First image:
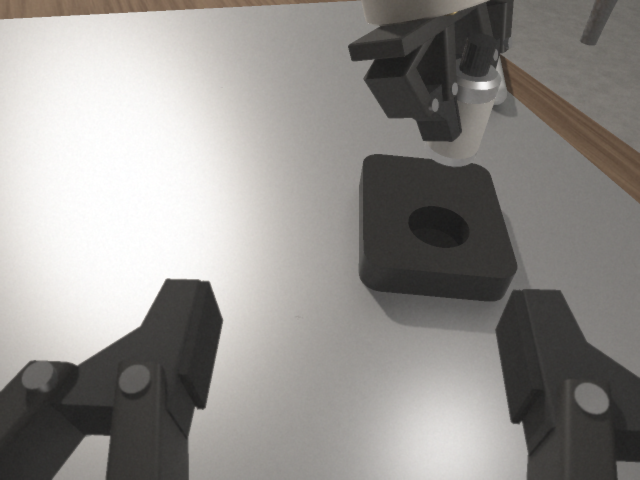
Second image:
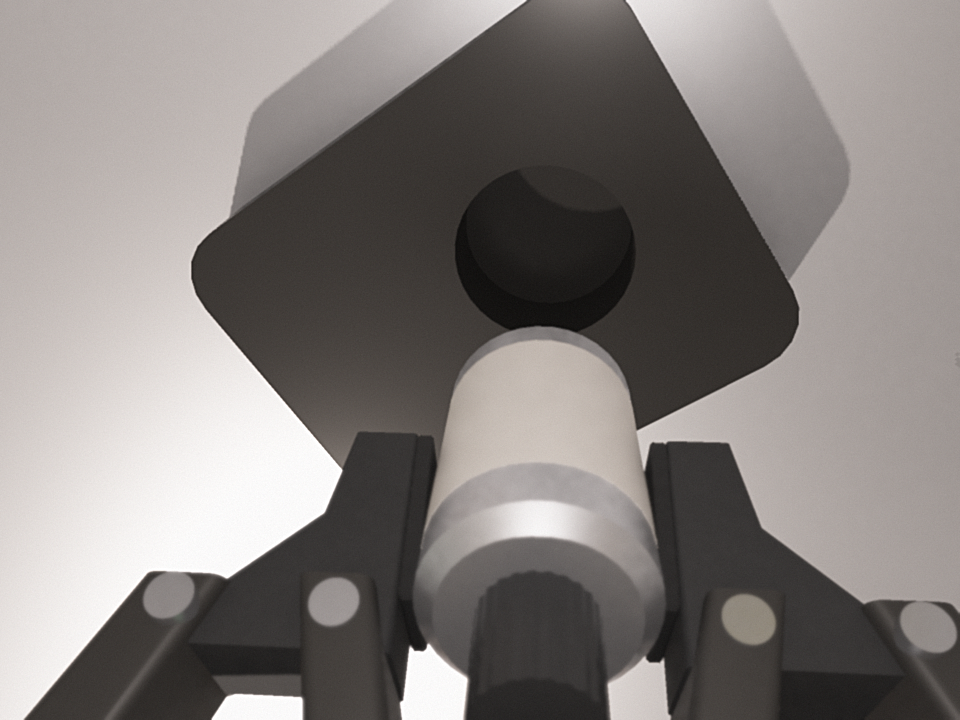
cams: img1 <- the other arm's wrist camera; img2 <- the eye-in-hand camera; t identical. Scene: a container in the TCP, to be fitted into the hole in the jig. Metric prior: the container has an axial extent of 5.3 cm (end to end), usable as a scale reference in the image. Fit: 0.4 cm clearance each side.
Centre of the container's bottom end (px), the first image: [448, 154]
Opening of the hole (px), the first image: [438, 226]
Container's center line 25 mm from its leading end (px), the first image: [463, 105]
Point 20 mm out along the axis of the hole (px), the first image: [448, 194]
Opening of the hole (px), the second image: [544, 255]
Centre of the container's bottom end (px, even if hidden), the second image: [540, 400]
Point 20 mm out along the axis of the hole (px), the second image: [538, 300]
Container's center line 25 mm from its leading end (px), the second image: [539, 514]
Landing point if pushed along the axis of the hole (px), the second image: [552, 282]
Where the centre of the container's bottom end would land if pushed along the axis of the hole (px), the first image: [428, 223]

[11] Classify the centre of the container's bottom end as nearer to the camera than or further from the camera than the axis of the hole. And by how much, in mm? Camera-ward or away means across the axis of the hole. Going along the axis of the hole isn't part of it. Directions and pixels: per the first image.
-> 0.0 mm

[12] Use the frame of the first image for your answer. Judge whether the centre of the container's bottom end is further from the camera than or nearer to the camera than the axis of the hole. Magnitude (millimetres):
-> 0.0 mm

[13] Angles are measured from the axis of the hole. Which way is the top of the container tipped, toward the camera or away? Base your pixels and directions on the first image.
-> toward

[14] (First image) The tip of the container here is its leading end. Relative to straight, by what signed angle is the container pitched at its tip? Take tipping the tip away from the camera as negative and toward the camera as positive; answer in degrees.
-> -2.5°

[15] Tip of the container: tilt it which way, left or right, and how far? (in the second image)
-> 2.4° to the right

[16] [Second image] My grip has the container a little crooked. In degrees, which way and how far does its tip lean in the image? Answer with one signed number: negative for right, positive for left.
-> 2.4°
